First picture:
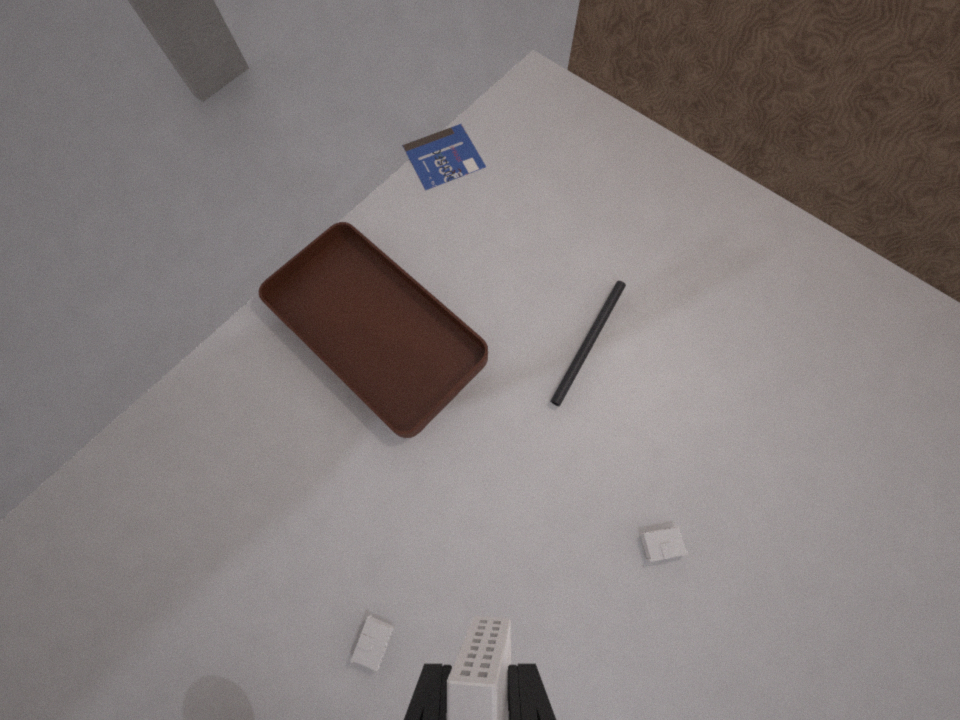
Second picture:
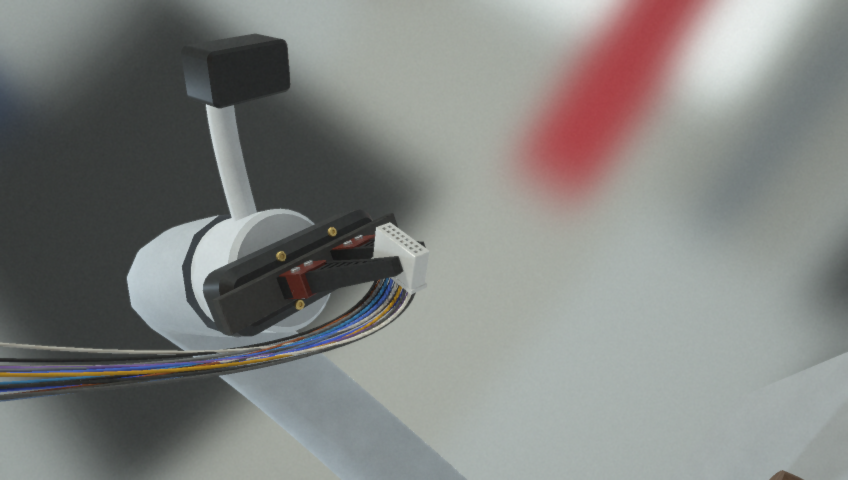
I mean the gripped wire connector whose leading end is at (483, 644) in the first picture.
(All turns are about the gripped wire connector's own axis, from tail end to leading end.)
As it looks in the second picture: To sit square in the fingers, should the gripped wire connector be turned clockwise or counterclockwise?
Counterclockwise
